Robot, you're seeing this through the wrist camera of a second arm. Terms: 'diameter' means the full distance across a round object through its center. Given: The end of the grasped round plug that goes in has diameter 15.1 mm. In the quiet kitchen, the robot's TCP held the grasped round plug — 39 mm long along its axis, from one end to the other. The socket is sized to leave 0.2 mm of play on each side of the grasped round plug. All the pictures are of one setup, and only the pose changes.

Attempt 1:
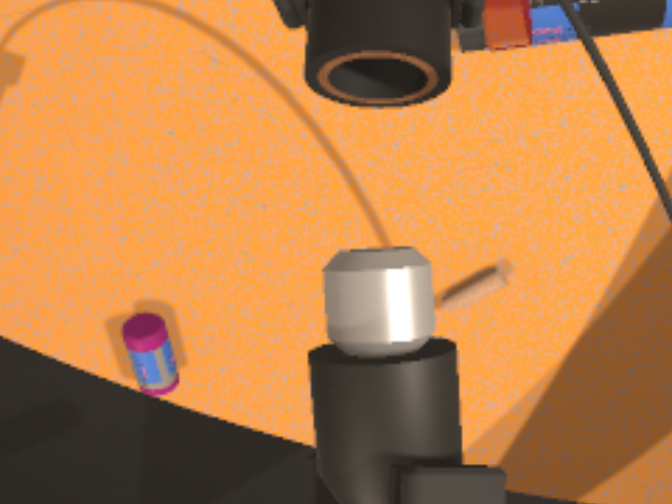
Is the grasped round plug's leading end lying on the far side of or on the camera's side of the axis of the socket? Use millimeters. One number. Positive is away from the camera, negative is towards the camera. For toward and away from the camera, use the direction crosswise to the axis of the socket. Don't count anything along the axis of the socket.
-2.3

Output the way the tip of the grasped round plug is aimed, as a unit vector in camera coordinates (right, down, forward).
[-0.06, -0.99, 0.10]

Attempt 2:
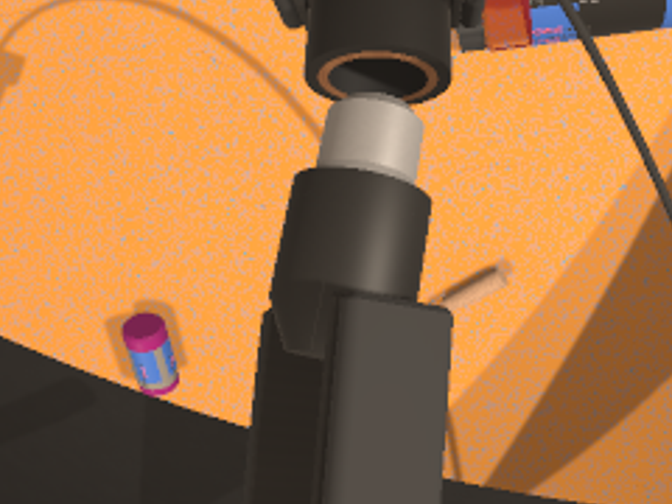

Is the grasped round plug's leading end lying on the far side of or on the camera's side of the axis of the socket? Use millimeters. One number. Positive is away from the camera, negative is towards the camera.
1.9

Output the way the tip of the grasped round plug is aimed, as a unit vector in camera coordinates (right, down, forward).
[0.15, -0.91, 0.38]

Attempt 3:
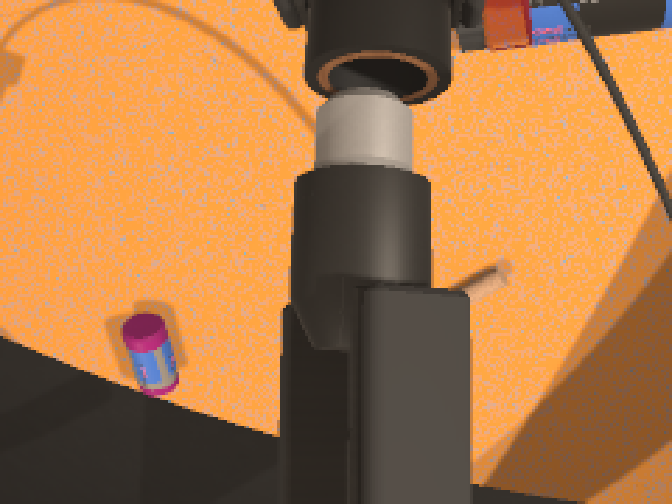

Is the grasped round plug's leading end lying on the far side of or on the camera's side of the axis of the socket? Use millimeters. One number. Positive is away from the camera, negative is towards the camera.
4.3

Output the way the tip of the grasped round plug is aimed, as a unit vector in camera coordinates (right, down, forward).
[0.00, -0.94, 0.34]

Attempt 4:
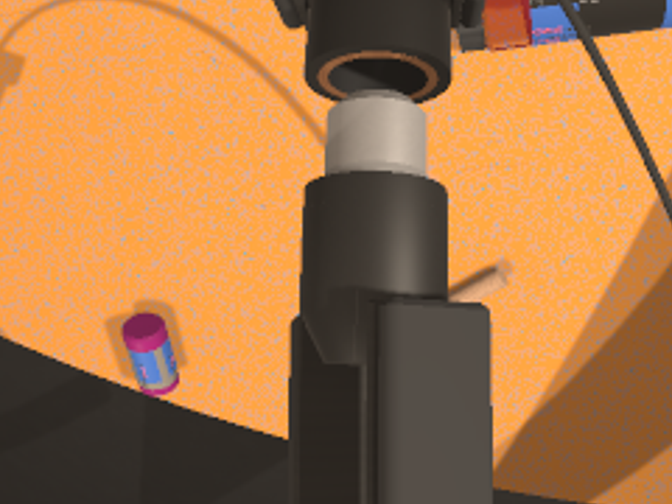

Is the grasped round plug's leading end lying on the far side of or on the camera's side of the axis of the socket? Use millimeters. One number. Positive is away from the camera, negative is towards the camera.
0.0

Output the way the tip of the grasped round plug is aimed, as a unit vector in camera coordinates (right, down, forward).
[0.00, -0.94, 0.34]

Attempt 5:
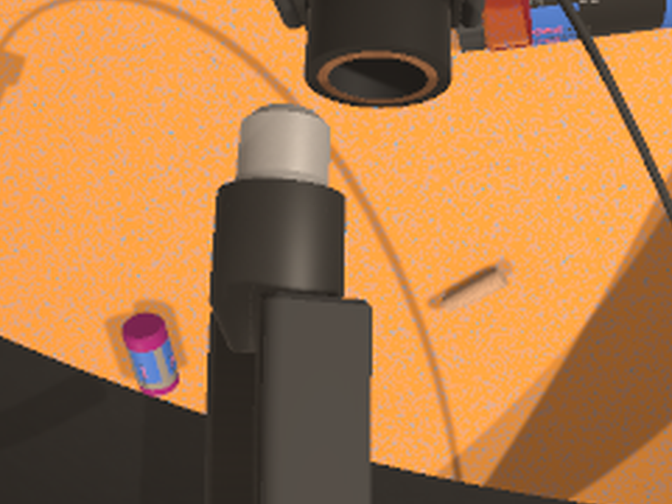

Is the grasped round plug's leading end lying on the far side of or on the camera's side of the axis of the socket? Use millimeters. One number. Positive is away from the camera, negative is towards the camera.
10.6

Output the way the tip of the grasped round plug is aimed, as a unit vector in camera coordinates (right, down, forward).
[0.00, -0.94, 0.35]

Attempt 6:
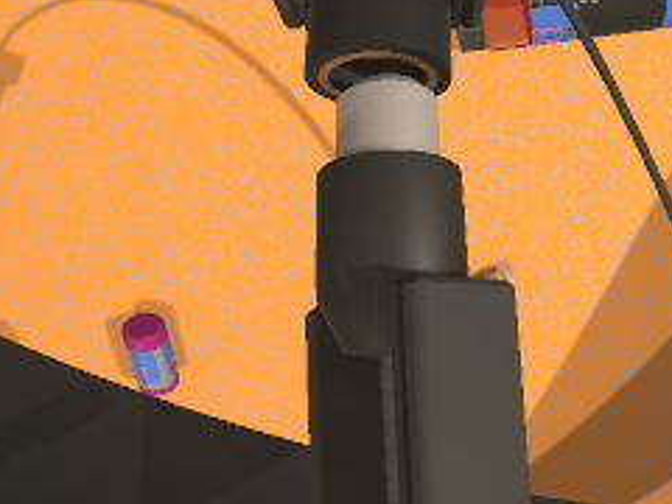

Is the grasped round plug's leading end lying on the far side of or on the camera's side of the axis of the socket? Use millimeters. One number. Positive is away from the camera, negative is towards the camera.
-1.3

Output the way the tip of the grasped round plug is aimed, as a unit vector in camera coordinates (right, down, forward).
[-0.04, -0.91, 0.40]

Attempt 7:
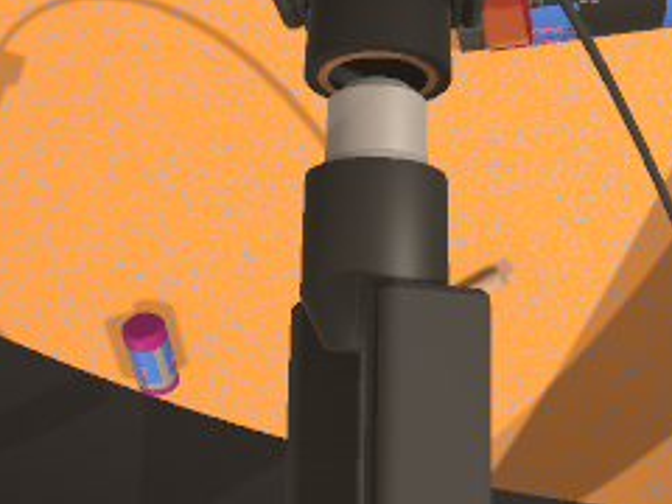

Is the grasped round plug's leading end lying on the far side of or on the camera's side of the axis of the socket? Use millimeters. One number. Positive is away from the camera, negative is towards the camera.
0.0

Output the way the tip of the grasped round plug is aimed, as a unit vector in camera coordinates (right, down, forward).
[0.00, -0.94, 0.35]

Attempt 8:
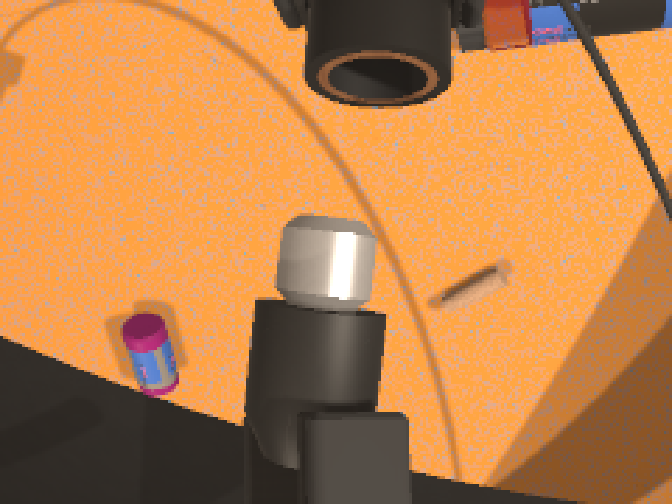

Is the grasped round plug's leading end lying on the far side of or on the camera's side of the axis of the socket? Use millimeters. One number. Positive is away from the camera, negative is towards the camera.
9.5

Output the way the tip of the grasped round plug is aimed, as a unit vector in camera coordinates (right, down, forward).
[0.11, -0.98, 0.19]
